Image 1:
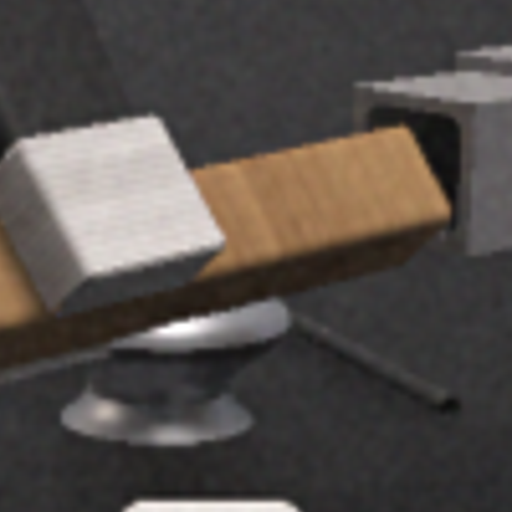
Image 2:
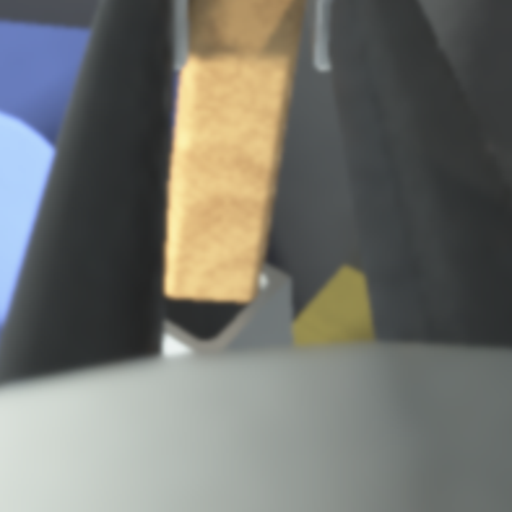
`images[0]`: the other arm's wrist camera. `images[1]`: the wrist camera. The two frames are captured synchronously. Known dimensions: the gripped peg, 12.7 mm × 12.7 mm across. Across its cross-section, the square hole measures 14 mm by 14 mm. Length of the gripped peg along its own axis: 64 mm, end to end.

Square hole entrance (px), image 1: (411, 170)
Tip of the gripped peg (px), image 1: (399, 197)
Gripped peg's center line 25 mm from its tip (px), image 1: (234, 236)
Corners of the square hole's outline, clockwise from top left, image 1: (365, 102), (462, 117), (457, 240), (361, 222)
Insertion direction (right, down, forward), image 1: [0.60, -0.25, 0.76]
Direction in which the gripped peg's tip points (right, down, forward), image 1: [0.70, -0.29, 0.65]
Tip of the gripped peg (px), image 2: (210, 261)
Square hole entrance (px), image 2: (201, 288)
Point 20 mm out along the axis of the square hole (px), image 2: (190, 177)
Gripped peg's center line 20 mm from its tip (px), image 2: (224, 152)
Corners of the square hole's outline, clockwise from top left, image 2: (129, 297), (195, 235), (273, 279), (208, 347)
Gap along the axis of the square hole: 2.5 mm
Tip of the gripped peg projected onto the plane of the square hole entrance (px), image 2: (212, 274)
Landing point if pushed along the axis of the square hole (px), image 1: (412, 194)

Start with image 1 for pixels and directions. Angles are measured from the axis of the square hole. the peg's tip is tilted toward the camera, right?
yes

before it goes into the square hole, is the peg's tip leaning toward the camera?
yes

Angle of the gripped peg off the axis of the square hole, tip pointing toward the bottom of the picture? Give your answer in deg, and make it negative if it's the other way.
-2

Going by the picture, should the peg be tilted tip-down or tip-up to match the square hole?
tip-down

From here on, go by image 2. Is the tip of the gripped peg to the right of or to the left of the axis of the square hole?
Right

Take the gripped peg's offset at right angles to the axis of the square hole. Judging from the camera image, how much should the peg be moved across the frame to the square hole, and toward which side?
1.6 mm toward the left
